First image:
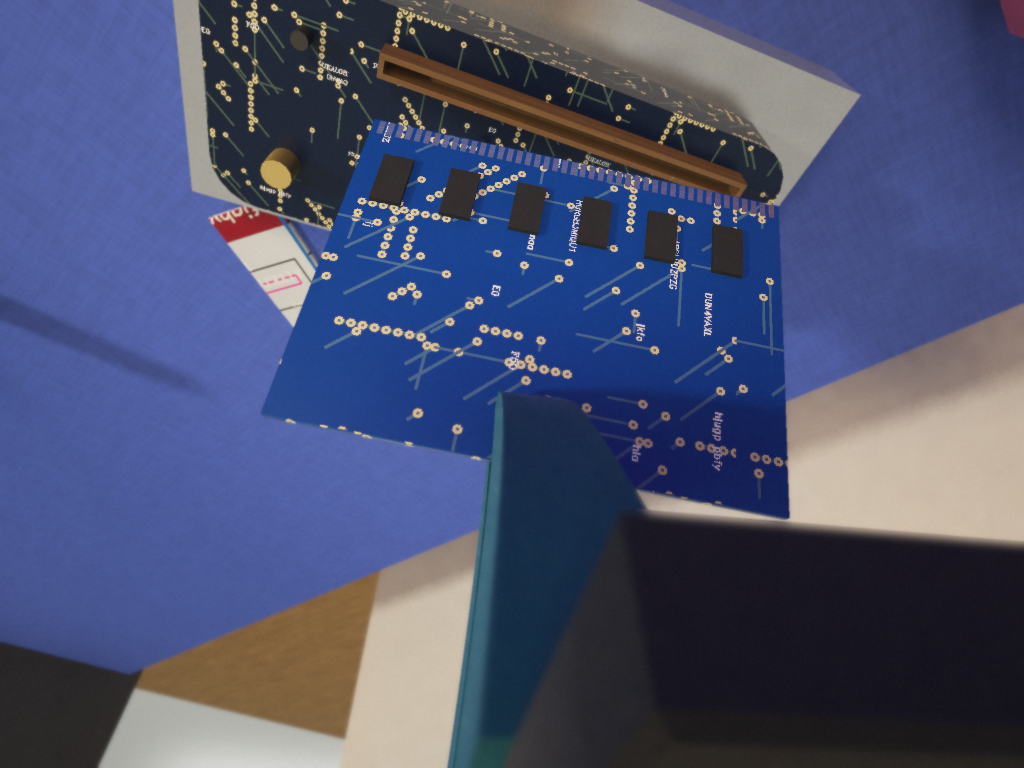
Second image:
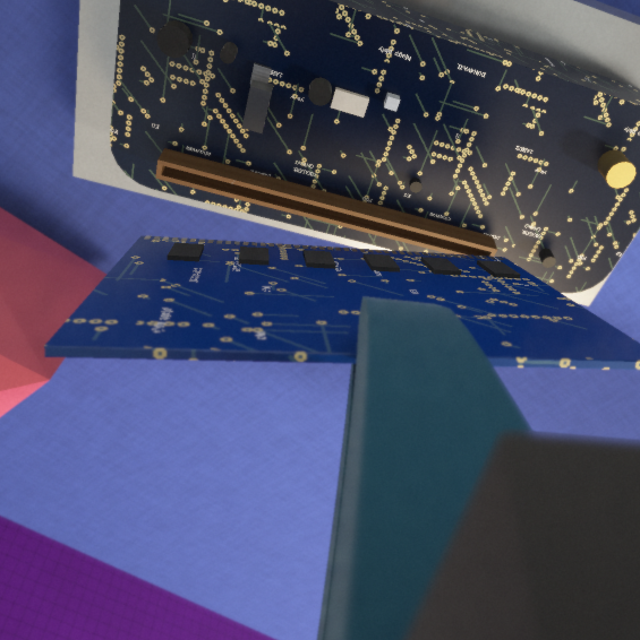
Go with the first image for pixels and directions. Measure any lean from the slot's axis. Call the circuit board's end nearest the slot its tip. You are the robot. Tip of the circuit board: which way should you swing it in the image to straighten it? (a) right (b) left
b

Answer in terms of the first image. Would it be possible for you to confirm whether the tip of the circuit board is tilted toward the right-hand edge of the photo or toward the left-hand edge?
It is tilted toward the right-hand edge.

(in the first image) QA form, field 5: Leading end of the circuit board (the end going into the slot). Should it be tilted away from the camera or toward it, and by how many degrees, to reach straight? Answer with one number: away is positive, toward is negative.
18°

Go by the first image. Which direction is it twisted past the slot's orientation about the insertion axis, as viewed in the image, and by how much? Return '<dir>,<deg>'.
counterclockwise,10

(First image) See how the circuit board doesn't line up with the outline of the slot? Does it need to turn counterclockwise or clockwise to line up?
clockwise
